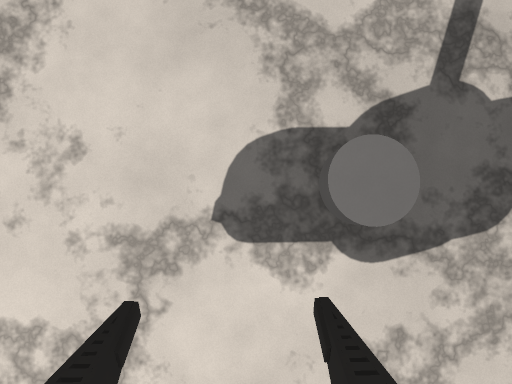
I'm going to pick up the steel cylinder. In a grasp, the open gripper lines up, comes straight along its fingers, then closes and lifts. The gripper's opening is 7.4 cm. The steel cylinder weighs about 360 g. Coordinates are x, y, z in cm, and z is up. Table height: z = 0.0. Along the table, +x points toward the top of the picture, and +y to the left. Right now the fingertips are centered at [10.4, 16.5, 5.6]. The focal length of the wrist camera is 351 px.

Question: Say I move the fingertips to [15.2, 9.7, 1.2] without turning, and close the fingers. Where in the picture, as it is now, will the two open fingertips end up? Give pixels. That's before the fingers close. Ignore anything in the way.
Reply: [288, 200] and [419, 198]

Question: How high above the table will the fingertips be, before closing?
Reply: 1.2 cm

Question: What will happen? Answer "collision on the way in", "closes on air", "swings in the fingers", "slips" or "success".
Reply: success
